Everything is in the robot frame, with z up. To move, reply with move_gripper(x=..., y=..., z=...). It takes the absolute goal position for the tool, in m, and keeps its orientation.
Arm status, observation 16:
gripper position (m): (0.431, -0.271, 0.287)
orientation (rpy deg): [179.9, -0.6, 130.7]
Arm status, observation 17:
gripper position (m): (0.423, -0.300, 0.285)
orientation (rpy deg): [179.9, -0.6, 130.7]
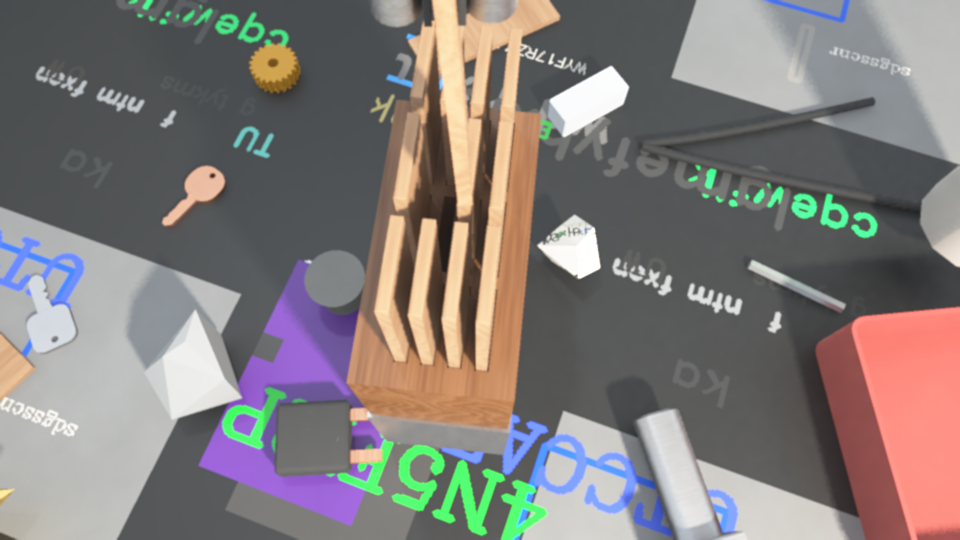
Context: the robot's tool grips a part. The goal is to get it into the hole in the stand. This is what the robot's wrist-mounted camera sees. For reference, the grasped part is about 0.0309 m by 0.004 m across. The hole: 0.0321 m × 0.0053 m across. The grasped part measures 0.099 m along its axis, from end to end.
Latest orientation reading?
[179.9, -0.6, 130.7]

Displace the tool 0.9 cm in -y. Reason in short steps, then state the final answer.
Now at (0.423, -0.300, 0.285)
Move by (0.000, -0.009, 0.000)
x: 0.423 + 0.000 = 0.423
y: -0.300 - 0.009 = -0.309
z: 0.285 + 0.000 = 0.285
=> move_gripper(x=0.423, y=-0.309, z=0.285)

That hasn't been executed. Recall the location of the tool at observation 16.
(0.431, -0.271, 0.287)
